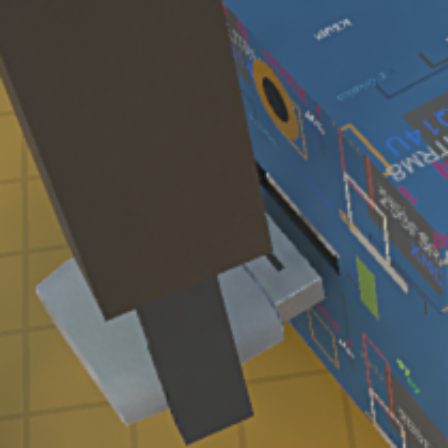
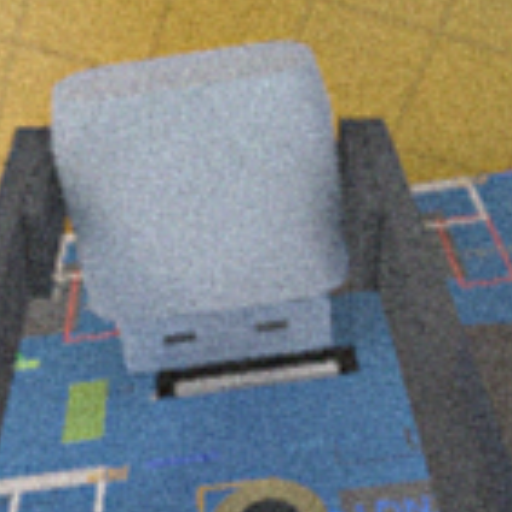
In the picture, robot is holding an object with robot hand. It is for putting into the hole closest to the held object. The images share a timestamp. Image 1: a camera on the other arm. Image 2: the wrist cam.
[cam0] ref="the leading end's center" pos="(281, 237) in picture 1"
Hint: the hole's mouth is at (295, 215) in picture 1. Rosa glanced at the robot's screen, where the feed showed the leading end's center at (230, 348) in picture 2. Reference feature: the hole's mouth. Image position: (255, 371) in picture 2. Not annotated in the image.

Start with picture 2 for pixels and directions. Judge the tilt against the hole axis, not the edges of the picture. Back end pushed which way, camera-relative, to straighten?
Toward the camera.
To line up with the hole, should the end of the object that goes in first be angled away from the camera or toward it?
away
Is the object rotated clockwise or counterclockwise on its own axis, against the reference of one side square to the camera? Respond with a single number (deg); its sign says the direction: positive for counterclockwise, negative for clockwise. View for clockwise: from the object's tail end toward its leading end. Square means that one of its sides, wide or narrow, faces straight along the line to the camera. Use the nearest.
-4.1
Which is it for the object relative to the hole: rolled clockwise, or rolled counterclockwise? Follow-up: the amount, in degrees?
0.0 degrees
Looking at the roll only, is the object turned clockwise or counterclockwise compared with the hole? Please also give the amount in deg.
0.0 degrees
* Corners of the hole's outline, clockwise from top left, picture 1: (251, 155), (337, 253), (340, 276), (256, 179)
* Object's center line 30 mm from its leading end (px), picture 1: (114, 335)
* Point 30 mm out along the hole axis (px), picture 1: (128, 306)
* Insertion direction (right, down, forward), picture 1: [0.82, -0.51, 0.26]
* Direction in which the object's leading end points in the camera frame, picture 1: [0.82, -0.53, 0.22]
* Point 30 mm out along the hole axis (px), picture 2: (218, 156)
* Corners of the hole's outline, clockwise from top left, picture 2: (155, 371), (354, 343), (360, 372), (153, 400)
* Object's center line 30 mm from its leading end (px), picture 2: (190, 121)
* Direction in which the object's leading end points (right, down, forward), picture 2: [0.15, 0.89, 0.42]
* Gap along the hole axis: 4 mm
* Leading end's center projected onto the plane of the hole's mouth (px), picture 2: (235, 374)
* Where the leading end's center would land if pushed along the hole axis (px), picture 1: (303, 225)
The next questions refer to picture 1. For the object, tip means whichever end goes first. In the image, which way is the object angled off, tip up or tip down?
Tip up
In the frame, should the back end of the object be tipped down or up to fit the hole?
up
